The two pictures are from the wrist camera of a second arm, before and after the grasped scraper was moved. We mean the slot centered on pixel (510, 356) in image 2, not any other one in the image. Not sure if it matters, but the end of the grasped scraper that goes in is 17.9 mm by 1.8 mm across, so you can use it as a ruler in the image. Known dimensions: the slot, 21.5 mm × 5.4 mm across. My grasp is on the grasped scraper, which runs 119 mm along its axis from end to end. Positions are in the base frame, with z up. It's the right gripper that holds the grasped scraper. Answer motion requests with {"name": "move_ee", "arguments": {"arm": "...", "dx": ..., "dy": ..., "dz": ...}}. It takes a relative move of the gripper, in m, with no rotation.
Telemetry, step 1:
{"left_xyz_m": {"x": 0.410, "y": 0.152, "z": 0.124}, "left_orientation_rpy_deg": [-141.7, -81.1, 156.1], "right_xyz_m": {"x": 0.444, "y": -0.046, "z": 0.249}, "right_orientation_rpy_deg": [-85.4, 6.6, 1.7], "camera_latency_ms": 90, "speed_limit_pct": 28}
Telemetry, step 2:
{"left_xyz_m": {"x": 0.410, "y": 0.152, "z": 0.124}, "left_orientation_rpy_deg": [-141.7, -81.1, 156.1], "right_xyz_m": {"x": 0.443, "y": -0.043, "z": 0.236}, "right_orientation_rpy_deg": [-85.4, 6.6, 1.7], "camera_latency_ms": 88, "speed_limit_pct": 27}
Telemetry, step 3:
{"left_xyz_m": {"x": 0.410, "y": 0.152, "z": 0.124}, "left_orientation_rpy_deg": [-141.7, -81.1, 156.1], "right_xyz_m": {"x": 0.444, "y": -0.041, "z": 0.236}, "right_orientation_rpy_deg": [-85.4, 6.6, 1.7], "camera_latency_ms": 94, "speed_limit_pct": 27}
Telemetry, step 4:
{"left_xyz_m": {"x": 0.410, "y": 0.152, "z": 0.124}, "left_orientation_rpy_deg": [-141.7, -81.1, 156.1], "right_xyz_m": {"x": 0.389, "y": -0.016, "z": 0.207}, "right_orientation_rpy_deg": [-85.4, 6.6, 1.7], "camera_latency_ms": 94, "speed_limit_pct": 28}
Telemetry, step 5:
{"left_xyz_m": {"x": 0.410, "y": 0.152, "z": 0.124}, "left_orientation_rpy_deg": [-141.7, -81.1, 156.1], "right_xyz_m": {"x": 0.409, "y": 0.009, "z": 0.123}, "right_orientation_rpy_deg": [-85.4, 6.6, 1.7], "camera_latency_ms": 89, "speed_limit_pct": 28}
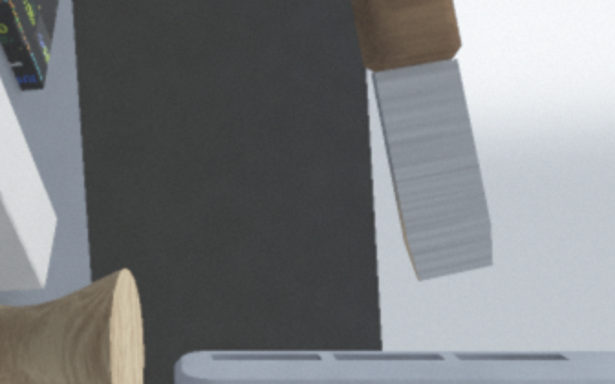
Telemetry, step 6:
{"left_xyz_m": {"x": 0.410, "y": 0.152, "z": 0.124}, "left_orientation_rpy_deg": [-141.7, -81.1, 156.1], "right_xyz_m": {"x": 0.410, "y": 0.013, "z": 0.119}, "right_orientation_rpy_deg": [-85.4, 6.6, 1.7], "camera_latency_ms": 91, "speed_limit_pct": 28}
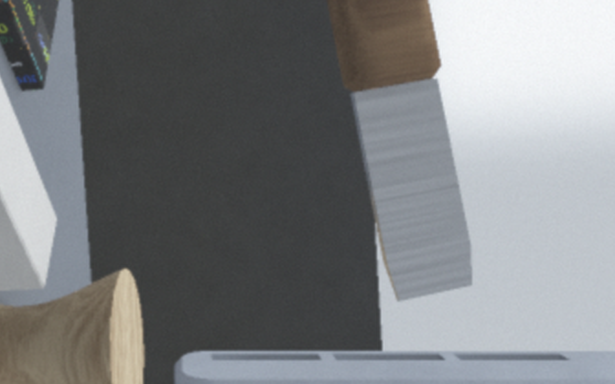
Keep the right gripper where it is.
{"name": "move_ee", "arguments": {"arm": "right", "dx": 0.000, "dy": 0.000, "dz": 0.000}}

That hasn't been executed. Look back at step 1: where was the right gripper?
{"x": 0.444, "y": -0.046, "z": 0.249}
